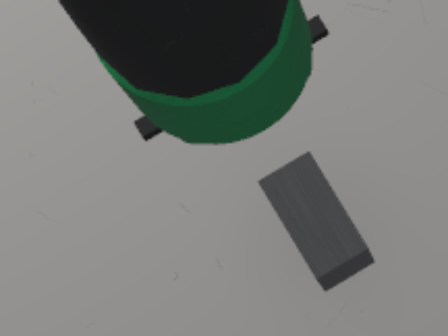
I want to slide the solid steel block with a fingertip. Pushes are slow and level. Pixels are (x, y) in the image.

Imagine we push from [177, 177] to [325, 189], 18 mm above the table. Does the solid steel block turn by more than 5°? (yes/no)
yes

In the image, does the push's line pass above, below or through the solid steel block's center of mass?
Above it

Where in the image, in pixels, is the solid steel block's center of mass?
[317, 222]

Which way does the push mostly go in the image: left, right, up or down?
right
